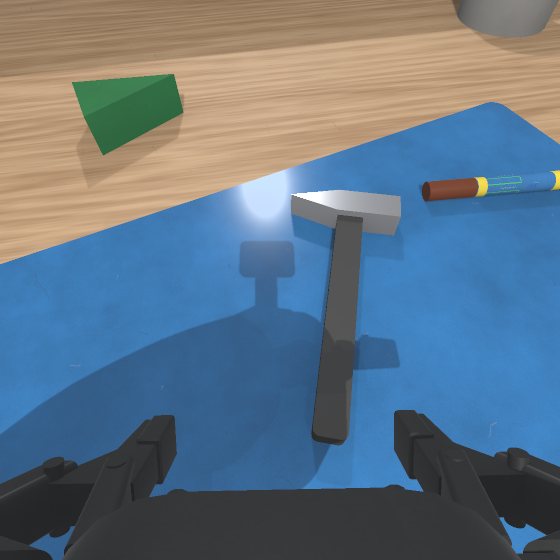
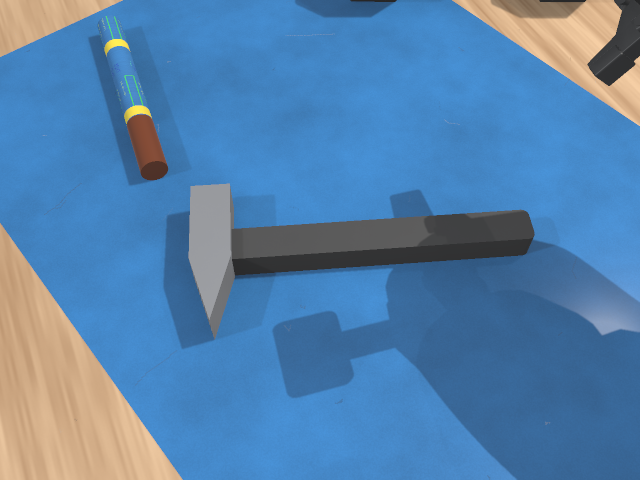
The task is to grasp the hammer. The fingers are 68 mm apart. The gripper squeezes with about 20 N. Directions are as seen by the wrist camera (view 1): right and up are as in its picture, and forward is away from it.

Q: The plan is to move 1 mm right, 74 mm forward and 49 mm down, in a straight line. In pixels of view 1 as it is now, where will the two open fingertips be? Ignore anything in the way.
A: (219, 470) and (352, 467)

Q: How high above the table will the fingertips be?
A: 17 mm

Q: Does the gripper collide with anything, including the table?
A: No.

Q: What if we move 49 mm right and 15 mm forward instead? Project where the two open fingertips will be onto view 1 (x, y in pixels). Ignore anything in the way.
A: (325, 417) and (518, 413)
